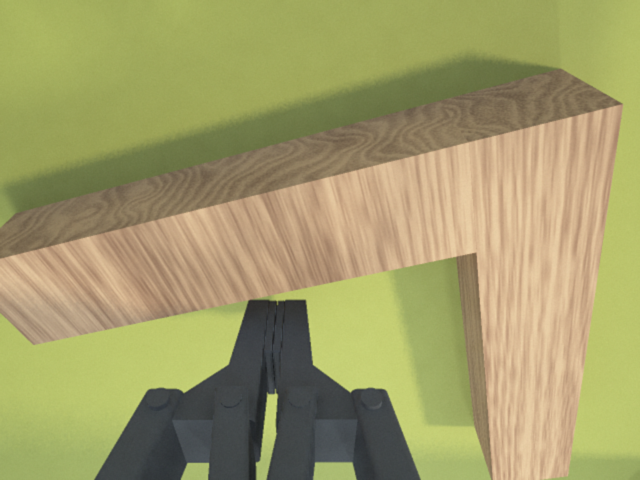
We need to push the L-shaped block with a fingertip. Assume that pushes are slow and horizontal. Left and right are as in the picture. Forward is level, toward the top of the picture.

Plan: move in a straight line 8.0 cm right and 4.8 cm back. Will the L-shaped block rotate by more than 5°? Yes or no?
Yes

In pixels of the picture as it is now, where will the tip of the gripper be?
[513, 414]

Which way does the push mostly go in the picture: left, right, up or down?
right

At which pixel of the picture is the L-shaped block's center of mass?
[401, 291]

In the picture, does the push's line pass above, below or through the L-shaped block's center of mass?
Below it

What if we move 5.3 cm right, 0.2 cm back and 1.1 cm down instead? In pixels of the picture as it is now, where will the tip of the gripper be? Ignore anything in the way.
[452, 298]
